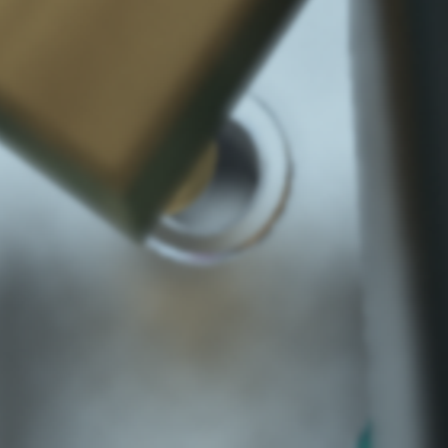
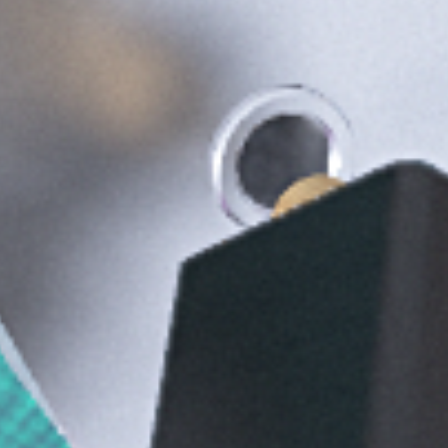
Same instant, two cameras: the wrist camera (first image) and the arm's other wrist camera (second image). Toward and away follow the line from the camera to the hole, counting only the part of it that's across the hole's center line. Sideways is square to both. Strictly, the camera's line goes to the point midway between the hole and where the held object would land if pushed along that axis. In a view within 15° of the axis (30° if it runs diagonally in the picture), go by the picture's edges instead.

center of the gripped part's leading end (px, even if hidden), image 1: [158, 158]
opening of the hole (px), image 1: [203, 166]
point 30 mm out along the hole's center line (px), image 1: [179, 41]
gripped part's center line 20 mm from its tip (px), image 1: [133, 71]
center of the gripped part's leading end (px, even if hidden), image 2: [311, 218]
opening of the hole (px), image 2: [287, 164]
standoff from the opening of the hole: 10.9 mm
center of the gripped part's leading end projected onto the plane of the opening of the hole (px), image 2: [252, 172]
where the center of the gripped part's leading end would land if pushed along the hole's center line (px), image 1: [168, 194]
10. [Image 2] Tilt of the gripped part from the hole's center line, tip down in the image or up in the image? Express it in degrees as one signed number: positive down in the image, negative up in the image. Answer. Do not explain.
0
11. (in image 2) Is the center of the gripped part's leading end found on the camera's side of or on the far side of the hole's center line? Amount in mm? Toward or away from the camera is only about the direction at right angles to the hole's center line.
2.1 mm to the camera's side
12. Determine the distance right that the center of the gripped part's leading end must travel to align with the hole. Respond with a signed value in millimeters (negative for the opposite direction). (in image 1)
2.4
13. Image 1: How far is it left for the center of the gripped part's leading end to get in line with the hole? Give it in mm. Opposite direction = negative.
-2.4
